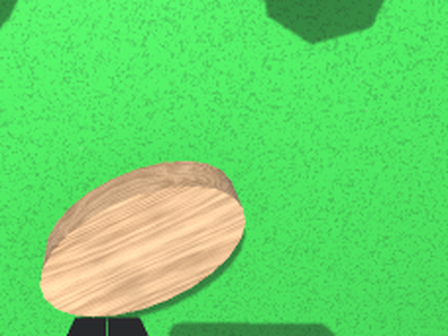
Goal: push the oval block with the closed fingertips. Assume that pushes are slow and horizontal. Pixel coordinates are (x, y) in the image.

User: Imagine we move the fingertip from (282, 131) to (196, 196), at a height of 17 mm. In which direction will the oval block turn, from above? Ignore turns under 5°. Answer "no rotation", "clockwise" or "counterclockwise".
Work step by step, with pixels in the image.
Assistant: In the image, it goes mostly left.
The center of mass is at (139, 239).
The push's line passes through the center of mass.
Pushing left, through the center of mass, slides it with almost no turn.
Answer: no rotation
